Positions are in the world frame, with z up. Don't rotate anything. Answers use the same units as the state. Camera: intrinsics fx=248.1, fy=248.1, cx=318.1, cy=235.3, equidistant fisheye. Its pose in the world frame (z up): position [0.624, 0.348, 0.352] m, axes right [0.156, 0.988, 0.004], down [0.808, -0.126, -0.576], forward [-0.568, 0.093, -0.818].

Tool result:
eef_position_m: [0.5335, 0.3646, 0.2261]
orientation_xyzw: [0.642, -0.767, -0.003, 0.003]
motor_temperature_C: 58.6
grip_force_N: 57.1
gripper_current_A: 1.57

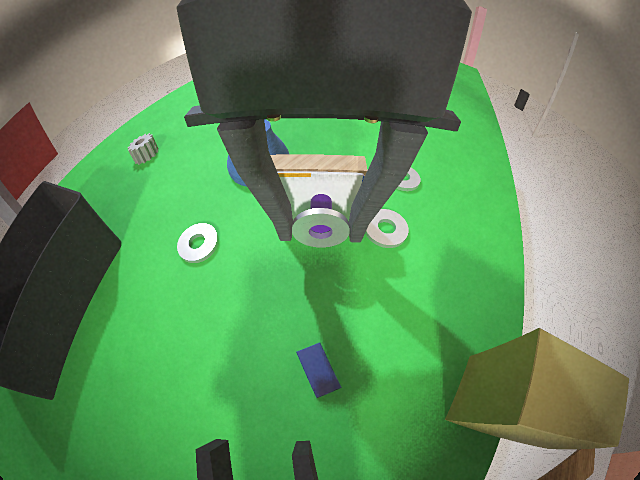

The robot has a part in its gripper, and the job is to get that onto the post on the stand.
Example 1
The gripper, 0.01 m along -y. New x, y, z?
[0.5335, 0.3546, 0.2261]
